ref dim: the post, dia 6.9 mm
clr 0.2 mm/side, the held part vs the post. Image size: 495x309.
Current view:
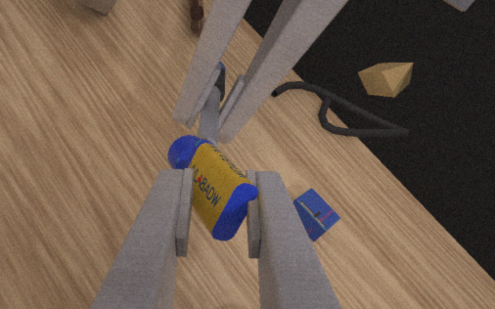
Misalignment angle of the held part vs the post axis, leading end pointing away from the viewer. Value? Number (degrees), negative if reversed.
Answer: 5

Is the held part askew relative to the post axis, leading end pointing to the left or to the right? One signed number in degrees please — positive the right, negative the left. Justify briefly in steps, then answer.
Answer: Leading end at [186, 153]
30 mm back along its center line: [227, 203]
If it were straight, that would be at [175, 211]
The difference has a component of 49.9 px to the right
At about 4.23 px/mm, that's 49.9 / 4.23 = 11.8 mm
Its back end leans asin(11.8 / 30) = 23° that way, so its leading end points to the left
So: -23

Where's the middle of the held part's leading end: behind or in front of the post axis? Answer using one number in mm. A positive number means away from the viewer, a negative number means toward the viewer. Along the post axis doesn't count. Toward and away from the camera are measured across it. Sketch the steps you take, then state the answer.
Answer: Leading end at [186, 153], post at [206, 147]
Gap along the axis ≈ 3.8 mm
Pushed straight on, it lands at [187, 148]
Its miss has a component of 3.1 px away from the viewer
Scale that way ≈ 2.98 px/mm
Offset = 3.1 / 2.98 = 1.0 mm
So: 1.0

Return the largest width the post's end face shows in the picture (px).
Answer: 23

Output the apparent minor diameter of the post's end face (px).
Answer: 20

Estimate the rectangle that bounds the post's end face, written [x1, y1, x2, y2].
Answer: [195, 137, 217, 157]

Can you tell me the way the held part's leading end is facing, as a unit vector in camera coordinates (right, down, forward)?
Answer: [-0.38, -0.49, 0.79]

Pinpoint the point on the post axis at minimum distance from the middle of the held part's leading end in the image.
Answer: [206, 153]
